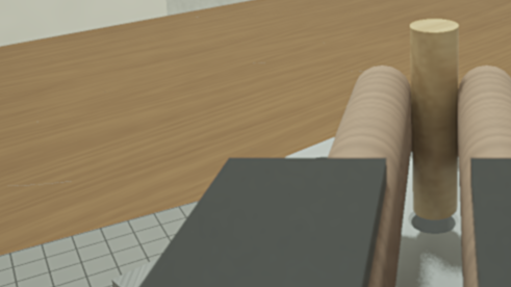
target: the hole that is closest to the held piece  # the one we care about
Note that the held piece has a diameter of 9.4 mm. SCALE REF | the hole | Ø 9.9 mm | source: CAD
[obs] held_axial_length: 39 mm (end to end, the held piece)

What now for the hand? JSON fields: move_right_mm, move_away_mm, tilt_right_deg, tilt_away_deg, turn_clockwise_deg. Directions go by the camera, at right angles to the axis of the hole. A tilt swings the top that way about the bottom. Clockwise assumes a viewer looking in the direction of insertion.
{"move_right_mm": -0.2, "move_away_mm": 6.5, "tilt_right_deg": 3, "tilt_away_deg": 1, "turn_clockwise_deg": 0}
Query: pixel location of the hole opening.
[433, 219]
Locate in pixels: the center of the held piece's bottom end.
[435, 207]
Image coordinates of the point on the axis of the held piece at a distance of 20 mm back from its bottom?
[434, 118]
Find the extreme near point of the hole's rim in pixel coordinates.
[432, 232]
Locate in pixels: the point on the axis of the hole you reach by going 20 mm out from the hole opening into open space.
[437, 135]
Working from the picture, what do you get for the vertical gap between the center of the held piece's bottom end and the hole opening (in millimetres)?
6.8
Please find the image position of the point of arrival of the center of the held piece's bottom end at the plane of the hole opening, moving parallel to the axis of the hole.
[433, 236]
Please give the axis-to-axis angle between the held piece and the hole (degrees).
2.7
